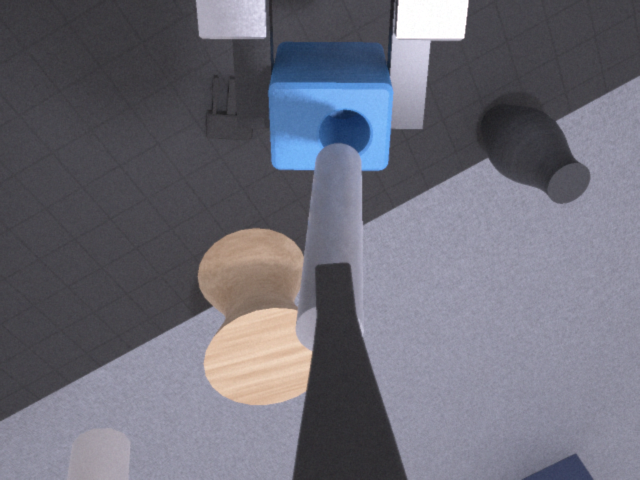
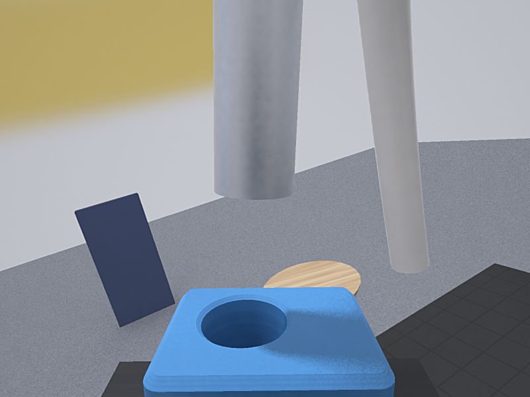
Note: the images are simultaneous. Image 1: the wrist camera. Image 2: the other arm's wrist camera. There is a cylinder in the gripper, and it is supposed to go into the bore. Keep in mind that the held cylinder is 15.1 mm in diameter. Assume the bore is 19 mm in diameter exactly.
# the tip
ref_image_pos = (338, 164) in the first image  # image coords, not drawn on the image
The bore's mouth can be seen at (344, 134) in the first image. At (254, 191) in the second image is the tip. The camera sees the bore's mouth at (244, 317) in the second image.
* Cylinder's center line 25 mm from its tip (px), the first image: (336, 204)
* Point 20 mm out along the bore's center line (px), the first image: (346, 160)
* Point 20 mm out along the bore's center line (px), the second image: (241, 231)
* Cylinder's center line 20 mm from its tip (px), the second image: (256, 80)
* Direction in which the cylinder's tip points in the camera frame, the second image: [-0.03, 0.97, 0.24]
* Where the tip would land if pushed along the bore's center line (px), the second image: (256, 325)
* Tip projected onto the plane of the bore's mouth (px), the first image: (337, 127)
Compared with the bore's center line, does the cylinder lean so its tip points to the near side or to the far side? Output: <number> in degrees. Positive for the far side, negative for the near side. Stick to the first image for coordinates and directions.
0
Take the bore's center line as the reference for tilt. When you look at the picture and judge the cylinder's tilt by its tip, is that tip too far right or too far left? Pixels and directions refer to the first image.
The tip is too far right.
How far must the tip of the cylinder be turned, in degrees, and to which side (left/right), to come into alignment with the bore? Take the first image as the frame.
2 degrees, left
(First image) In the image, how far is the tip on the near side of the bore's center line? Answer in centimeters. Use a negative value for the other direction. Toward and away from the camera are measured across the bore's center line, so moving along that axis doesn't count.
0.33
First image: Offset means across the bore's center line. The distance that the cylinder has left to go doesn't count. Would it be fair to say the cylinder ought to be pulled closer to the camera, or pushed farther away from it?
pushed
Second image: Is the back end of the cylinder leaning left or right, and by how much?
Right, 2°
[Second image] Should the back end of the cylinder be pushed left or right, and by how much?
Left, 2°
